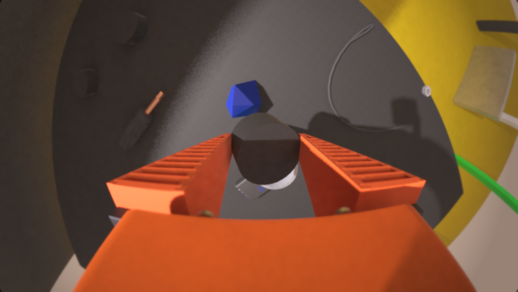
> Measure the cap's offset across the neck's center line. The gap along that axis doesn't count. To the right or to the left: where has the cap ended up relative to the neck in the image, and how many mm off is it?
To the left, 11.8 mm

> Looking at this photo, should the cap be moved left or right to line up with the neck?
It should be moved right.

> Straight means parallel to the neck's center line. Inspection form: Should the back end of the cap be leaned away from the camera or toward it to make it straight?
The back end should be leaned 5° toward the camera.

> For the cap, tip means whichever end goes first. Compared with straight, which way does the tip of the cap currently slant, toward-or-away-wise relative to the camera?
Toward the camera

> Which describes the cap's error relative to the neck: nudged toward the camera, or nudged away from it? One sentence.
It's nudged toward the camera.

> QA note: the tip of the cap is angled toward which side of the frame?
Left
